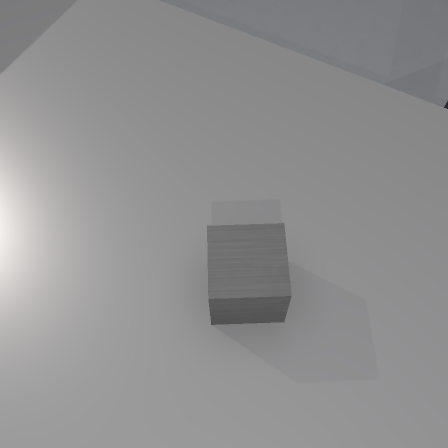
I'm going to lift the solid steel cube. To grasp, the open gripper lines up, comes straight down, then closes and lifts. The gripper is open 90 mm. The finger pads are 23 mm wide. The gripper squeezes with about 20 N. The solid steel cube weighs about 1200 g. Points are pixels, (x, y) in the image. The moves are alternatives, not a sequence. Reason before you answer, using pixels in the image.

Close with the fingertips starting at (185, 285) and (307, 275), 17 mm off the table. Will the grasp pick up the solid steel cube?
Way in: clear.
The fingers overlap it by 37 mm from their tips.
Width at the pads: 54 mm
Once gripped, the pads press on it head-on.
Weight: about 1200 g
Center of mass: (246, 275), 1 mm horizontally from the middle of where it's gripped
The pads can hold that.
Answer: Yes.

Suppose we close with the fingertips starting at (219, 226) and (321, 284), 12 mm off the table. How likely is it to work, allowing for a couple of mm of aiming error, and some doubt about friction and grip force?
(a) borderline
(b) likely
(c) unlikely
Way in: clear.
The fingers overlap it by 41 mm from their tips.
They meet a corner or a slope.
That's too steep for friction to hold.
Answer: c

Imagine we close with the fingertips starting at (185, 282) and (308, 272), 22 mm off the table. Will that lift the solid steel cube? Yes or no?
Way in: clear.
The fingers overlap it by 32 mm from their tips.
Width at the pads: 54 mm
Once gripped, the pads press on it head-on.
Weight: about 1200 g
Center of mass: (246, 275), 1 mm horizontally from the middle of where it's gripped
The pads can hold that.
Answer: Yes

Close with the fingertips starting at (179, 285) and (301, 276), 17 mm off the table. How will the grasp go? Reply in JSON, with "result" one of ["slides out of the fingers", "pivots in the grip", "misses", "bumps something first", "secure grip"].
Way in: clear.
The fingers overlap it by 37 mm from their tips.
Width at the pads: 54 mm
Once gripped, the pads press on it head-on.
Weight: about 1200 g
Center of mass: (246, 275), 1 mm horizontally from the middle of where it's gripped
The pads can hold that.
Answer: {"result": "secure grip"}
